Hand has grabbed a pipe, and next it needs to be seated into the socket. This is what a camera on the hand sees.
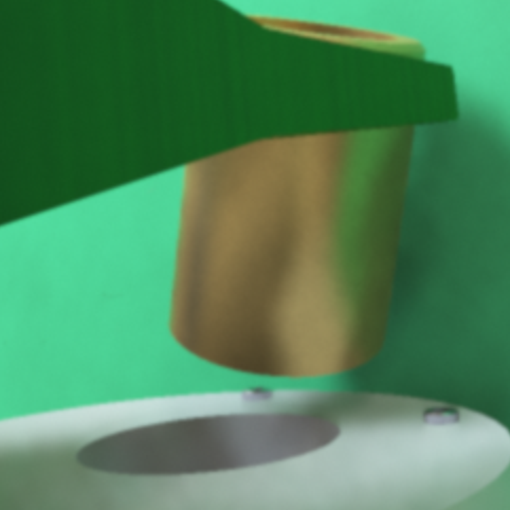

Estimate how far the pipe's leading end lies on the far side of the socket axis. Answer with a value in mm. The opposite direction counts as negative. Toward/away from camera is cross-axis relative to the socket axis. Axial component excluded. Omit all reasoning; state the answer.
+17.7
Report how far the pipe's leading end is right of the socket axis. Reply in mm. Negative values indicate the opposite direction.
+10.8
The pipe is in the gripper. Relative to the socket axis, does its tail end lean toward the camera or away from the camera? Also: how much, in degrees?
20° toward
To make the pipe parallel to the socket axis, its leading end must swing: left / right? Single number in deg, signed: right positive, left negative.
+7
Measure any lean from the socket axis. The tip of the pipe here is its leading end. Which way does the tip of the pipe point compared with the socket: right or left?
Left
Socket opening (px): (212, 439)
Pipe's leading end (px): (279, 324)
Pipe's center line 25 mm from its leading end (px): (295, 188)
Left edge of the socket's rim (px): (78, 451)
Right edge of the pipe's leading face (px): (383, 329)
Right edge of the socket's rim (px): (339, 428)
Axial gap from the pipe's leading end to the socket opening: 14.8 mm
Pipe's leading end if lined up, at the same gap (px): (212, 337)
